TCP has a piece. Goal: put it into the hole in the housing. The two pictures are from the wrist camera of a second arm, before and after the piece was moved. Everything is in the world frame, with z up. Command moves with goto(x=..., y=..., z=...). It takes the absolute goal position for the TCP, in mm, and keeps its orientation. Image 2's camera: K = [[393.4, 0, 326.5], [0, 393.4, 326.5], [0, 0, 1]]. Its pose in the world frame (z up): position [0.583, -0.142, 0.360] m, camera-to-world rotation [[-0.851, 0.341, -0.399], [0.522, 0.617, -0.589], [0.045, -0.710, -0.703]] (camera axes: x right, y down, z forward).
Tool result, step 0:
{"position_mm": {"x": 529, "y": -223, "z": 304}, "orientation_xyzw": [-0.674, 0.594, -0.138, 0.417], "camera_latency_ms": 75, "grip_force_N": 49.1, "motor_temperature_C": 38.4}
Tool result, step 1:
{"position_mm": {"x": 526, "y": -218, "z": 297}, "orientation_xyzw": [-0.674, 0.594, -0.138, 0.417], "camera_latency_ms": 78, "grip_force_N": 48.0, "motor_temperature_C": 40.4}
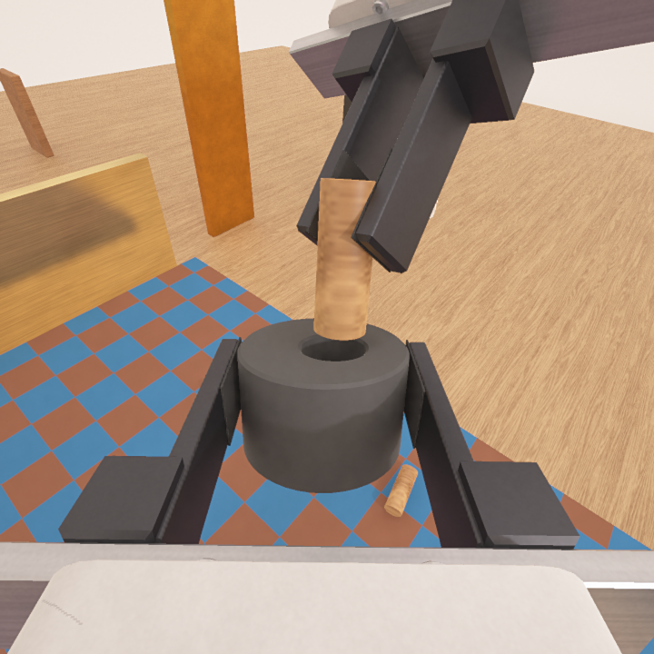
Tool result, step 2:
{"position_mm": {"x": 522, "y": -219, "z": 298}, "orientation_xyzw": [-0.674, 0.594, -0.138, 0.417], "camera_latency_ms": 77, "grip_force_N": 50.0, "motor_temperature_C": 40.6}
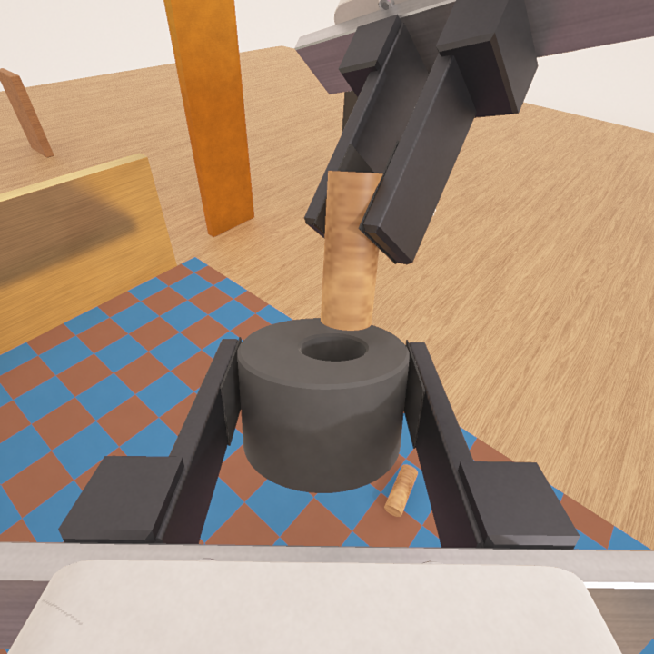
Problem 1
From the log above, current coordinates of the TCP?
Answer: {"x": 522, "y": -219, "z": 298}
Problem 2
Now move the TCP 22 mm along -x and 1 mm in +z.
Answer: goto(x=500, y=-219, z=299)
